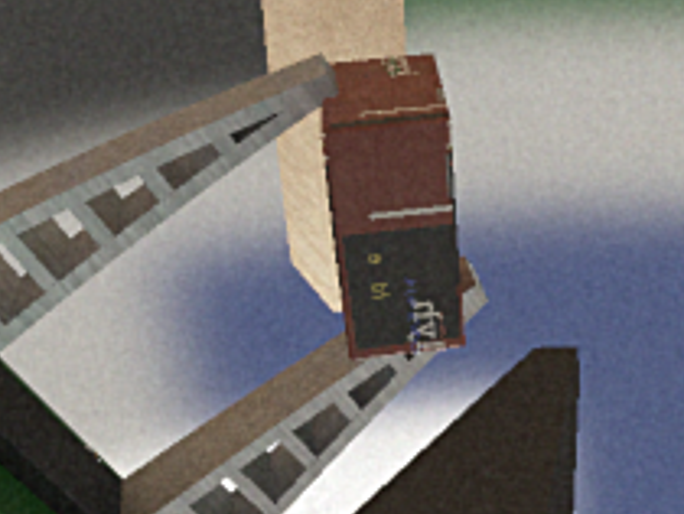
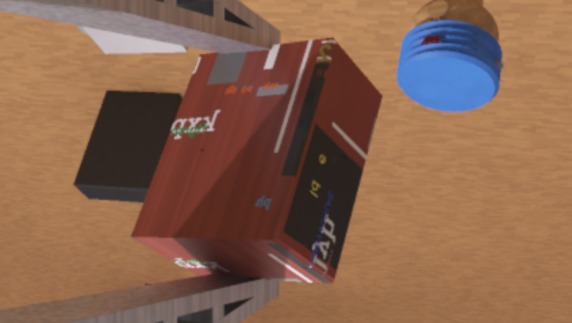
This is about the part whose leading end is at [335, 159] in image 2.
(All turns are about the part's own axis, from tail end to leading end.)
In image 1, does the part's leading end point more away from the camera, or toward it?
toward

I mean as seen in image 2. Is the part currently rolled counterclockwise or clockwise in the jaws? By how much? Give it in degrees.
clockwise, 28°
